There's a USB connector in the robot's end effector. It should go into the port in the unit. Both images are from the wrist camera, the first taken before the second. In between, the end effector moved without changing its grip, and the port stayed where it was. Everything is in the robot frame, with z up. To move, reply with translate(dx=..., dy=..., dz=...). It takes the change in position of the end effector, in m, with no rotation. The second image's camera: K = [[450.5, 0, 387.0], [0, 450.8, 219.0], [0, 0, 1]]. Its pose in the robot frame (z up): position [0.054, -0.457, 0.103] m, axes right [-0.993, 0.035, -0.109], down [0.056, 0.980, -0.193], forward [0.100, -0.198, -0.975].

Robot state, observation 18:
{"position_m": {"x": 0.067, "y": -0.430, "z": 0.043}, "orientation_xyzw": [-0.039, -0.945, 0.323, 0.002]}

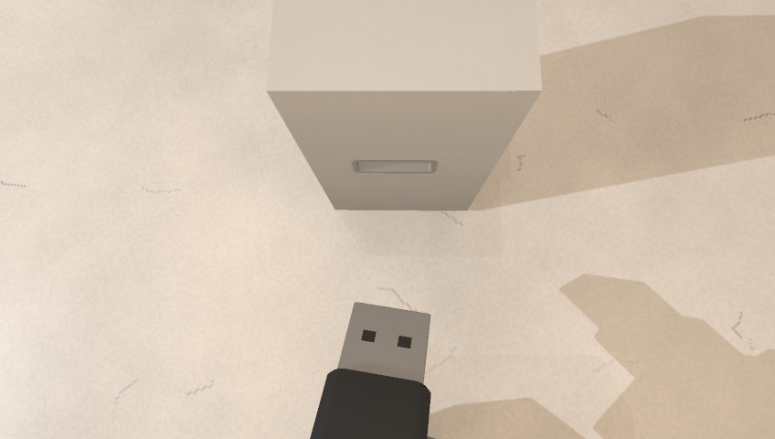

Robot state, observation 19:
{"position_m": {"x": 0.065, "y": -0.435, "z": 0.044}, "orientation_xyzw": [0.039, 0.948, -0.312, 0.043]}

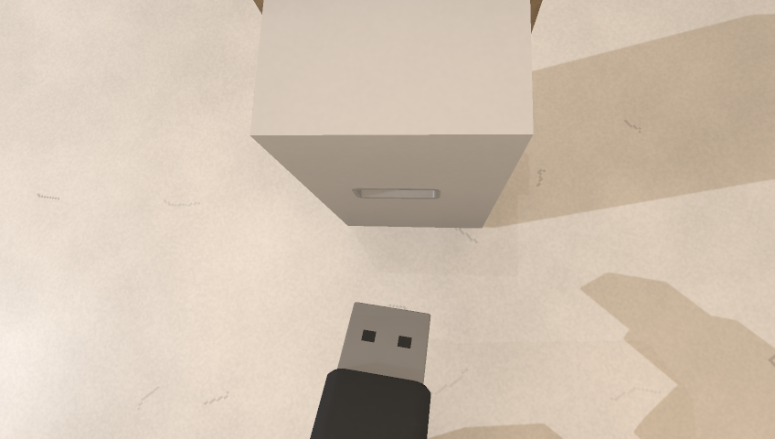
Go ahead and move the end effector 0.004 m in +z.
translate(dx=0.000, dy=0.000, dz=0.004)
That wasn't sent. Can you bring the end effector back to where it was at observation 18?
translate(dx=0.002, dy=0.005, dz=-0.001)
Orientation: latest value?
[0.039, 0.948, -0.312, 0.043]
